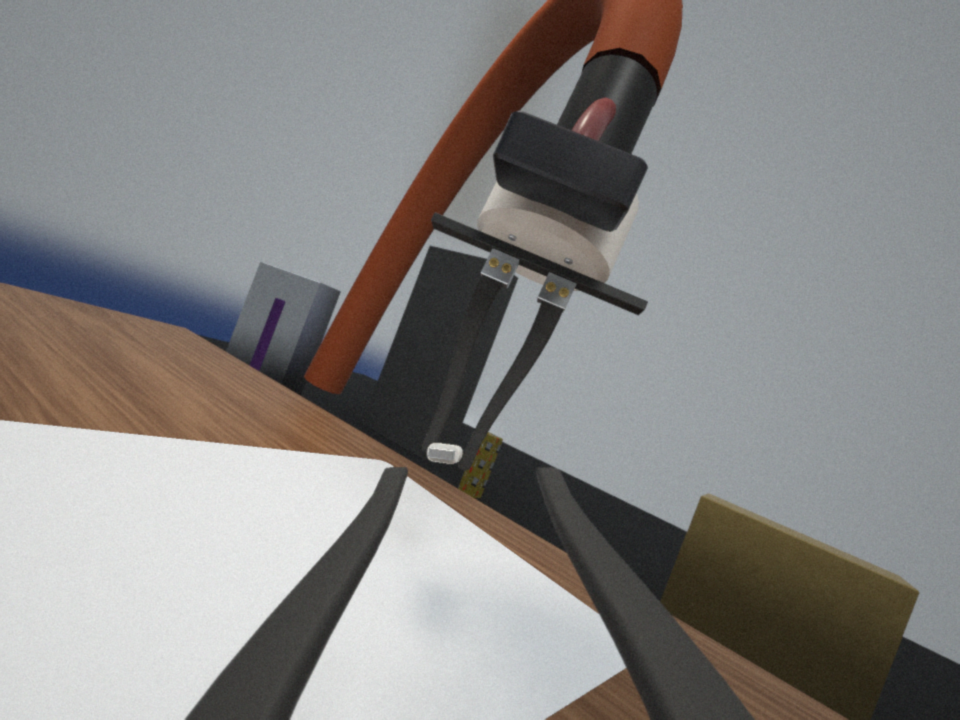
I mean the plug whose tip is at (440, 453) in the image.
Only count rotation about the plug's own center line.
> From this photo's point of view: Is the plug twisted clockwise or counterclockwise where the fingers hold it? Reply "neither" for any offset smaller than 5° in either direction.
counterclockwise
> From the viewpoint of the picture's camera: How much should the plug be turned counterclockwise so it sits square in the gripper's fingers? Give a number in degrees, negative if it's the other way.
-18
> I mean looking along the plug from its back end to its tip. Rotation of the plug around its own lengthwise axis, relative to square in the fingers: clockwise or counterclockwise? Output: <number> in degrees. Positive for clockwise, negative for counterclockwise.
+18
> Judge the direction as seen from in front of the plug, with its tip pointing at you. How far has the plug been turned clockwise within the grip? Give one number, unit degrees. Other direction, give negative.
-18
